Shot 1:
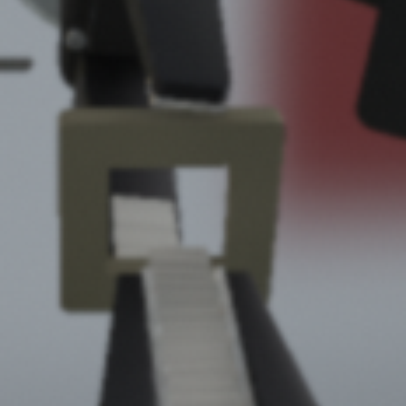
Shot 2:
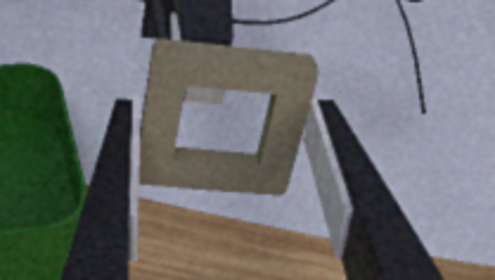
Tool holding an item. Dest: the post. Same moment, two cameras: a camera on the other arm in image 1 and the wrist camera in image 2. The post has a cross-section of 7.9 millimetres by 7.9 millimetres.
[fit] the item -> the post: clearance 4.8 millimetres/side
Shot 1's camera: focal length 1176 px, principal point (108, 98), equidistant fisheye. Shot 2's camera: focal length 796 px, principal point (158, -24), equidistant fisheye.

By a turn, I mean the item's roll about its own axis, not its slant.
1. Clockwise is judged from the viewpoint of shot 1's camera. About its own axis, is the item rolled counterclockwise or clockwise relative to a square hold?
Counterclockwise
